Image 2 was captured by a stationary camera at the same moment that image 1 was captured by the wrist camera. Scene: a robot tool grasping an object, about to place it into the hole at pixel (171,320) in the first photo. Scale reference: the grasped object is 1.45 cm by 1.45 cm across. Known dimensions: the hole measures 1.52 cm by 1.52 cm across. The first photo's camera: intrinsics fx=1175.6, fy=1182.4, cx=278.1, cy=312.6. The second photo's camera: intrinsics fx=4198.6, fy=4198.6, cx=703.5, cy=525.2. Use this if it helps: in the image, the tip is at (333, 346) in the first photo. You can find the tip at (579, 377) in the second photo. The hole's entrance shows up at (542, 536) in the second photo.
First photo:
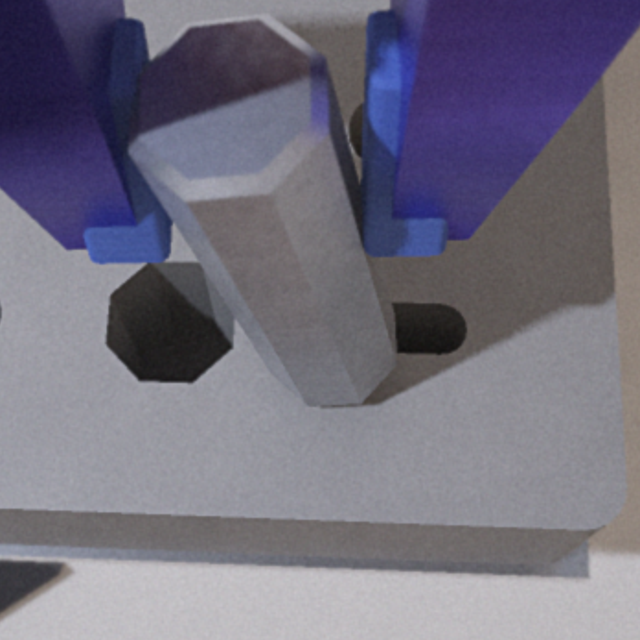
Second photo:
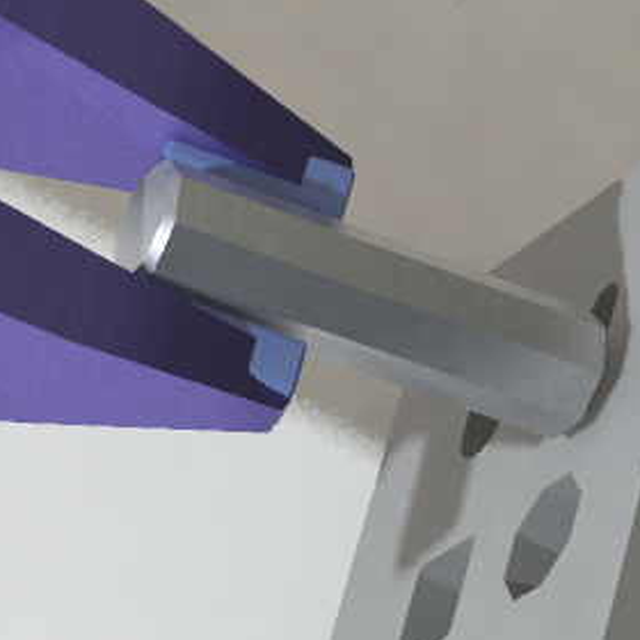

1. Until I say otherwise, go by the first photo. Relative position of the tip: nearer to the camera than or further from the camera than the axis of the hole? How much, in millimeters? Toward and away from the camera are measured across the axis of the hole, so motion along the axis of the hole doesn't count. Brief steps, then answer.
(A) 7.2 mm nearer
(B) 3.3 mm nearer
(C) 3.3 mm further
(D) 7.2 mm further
The first photo: tip at (333, 346), hole at (171, 320)
The second photo: tip at (579, 377), hole at (542, 536)
Let g be the gap along the axis, d the offset away from the first photo's camera, and s the offset to the right in the first photo
s ≈ 18.3 mm
In the first photo it looks -9.0 mm out along the axis: 0.36 g + 0.92 d - 0.17 s = -9.0
In the second photo it looks 4.3 mm out along the axis: 0.93 g + 0.27 d + 0.24 s = 4.3
Solving: g = 2.0 mm, d = -7.2 mm
Final answer: A

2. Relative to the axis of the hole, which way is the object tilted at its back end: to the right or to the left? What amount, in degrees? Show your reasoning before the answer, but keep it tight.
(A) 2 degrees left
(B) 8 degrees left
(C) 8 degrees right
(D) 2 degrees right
Tip at (333, 346)
50 mm back along its center line: (243, 142)
If it were straight, that would be at (341, 137)
The difference has a component of 96.6 px to the left
At about 13.19 px/mm, that's 96.6 / 13.19 = 7.3 mm
Its back end leans asin(7.3 / 50) = 8° that way, so its tip points to the right
Final answer: B

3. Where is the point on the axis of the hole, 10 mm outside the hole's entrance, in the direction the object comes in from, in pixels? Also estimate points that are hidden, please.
(160, 290)

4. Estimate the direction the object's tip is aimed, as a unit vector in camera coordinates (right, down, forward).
[0.18, 0.34, 0.92]

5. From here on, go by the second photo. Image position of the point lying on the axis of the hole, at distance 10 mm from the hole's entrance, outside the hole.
(468, 500)

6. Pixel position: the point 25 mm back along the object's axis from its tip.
(391, 311)

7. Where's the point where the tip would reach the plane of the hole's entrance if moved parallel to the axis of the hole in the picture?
(594, 385)

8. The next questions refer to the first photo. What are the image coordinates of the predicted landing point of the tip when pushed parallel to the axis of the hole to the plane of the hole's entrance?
(333, 352)

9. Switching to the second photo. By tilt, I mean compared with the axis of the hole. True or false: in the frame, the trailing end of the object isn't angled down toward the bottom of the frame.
False
